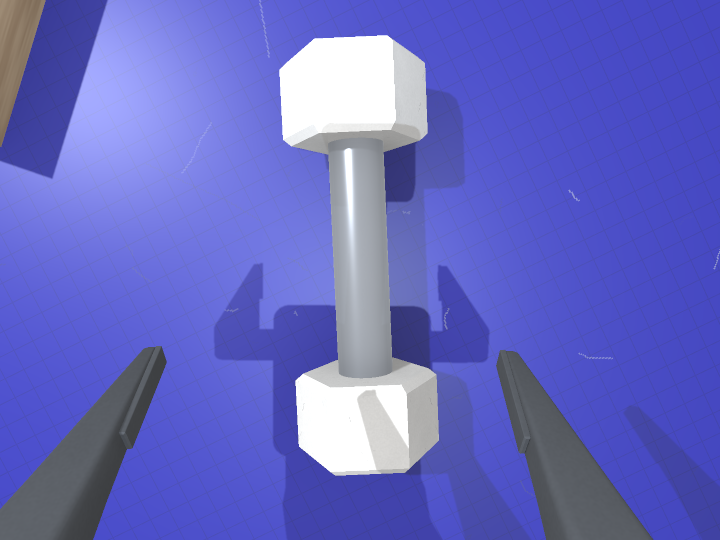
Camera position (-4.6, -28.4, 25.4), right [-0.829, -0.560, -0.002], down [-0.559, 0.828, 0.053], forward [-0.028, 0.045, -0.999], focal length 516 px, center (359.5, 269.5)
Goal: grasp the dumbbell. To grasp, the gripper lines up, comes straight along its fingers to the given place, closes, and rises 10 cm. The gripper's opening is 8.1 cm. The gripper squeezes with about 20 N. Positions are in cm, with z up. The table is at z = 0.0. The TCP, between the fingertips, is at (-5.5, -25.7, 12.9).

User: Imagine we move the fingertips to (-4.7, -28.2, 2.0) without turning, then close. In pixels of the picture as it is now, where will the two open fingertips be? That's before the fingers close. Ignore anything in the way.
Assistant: (272, 247) and (451, 249)

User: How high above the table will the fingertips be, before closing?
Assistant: 2.0 cm

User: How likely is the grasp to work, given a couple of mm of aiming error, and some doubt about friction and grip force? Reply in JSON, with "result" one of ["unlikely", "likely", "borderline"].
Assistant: {"result": "likely"}

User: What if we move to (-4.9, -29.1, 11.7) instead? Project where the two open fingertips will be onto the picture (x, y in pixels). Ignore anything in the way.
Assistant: (234, 225) and (540, 228)

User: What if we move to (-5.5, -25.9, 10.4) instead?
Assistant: (200, 331) and (477, 334)
